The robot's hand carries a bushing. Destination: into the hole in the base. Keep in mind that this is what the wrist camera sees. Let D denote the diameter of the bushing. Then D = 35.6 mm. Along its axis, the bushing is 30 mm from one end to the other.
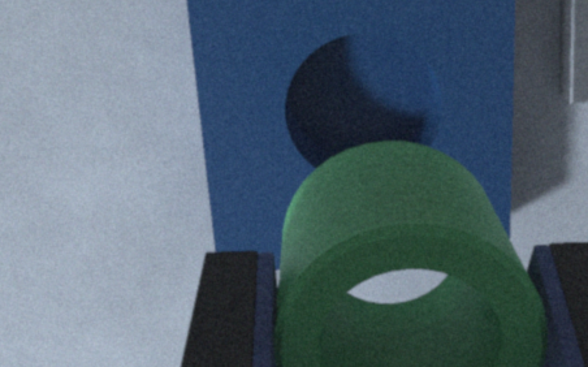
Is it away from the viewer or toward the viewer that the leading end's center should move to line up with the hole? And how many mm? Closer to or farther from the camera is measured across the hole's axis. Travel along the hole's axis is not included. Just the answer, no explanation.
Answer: 1.6 mm toward

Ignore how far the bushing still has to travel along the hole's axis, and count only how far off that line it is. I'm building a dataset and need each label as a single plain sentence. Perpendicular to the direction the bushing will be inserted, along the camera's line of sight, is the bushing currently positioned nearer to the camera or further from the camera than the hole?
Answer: It is positioned further from the camera.

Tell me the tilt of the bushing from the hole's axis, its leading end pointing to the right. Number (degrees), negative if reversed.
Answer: 0

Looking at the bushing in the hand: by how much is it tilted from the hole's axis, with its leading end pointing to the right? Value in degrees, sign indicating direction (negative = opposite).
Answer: 0
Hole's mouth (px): (363, 110)
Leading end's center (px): (388, 240)
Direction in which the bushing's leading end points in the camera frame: [0.02, -0.32, 0.95]
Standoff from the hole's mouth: 66.9 mm
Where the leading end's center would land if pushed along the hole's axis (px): (363, 116)
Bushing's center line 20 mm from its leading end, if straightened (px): (402, 306)
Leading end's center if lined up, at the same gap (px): (387, 231)
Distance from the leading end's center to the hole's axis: 1.6 mm
